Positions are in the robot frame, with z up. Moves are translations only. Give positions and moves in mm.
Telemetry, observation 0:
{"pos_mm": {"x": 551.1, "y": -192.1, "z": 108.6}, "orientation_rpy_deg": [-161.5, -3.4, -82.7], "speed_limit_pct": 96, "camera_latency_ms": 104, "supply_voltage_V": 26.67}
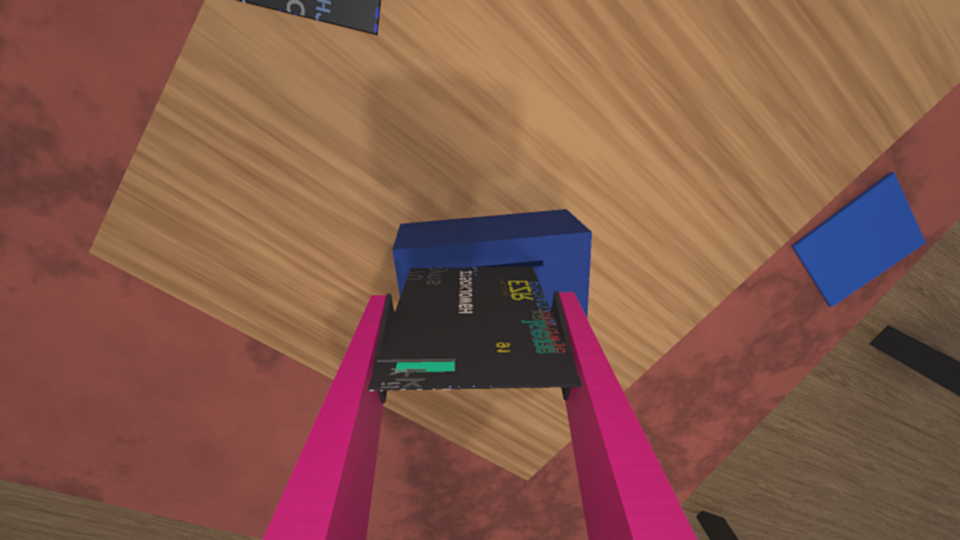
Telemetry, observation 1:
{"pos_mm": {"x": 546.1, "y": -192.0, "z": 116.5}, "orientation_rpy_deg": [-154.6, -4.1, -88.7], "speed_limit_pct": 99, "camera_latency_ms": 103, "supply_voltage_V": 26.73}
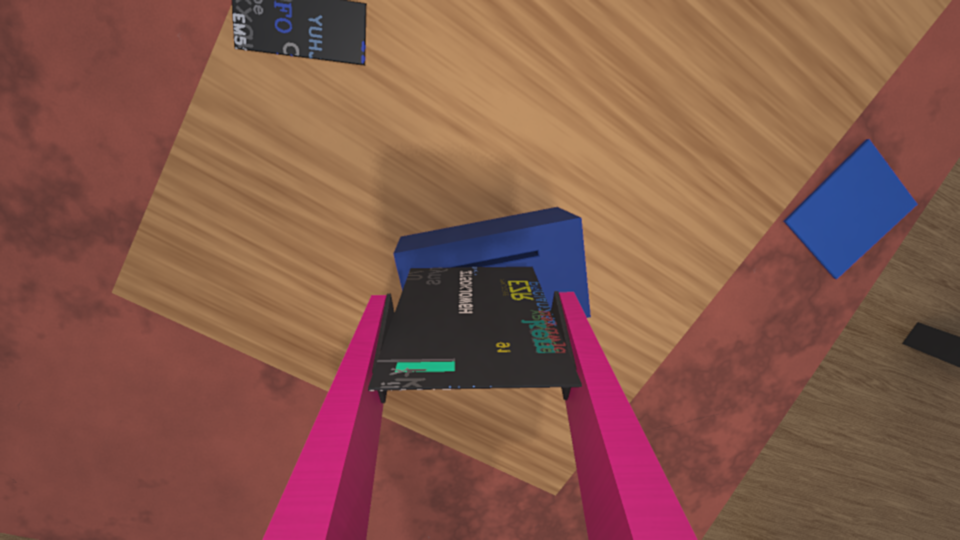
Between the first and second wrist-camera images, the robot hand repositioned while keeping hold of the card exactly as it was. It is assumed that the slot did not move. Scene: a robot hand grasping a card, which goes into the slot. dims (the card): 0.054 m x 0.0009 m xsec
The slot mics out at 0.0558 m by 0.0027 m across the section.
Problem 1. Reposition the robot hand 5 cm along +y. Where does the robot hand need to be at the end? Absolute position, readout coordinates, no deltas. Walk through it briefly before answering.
Now at {"x": 546.1, "y": -192.0, "z": 116.5}
Move by {"x": 0.0, "y": 50.0, "z": 0.0}
x: 546.1 + 0.0 = 546.1
y: -192.0 + 50.0 = -142.0
z: 116.5 + 0.0 = 116.5
Answer: {"x": 546.1, "y": -142.0, "z": 116.5}
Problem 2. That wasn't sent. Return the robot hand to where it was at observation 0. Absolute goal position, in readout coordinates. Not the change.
{"x": 551.1, "y": -192.1, "z": 108.6}
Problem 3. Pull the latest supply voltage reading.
26.73 V
